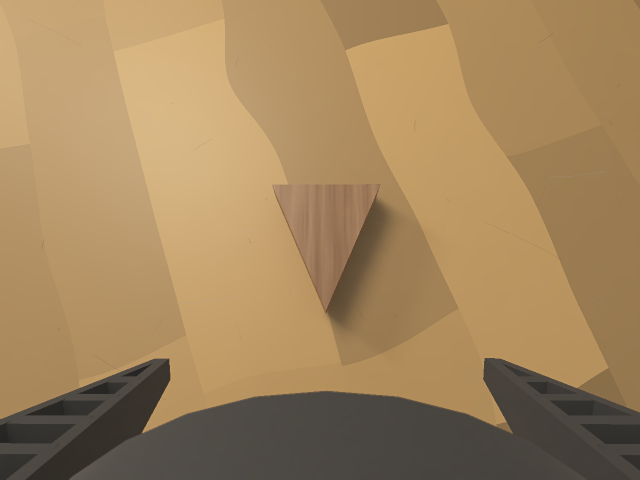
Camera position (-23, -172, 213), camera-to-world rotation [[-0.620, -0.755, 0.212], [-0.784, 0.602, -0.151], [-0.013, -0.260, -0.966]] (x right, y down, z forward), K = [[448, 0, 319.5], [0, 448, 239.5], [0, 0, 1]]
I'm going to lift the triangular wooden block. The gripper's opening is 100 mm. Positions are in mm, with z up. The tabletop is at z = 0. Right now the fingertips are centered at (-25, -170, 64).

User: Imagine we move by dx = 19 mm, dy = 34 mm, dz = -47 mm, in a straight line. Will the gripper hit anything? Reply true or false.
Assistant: false
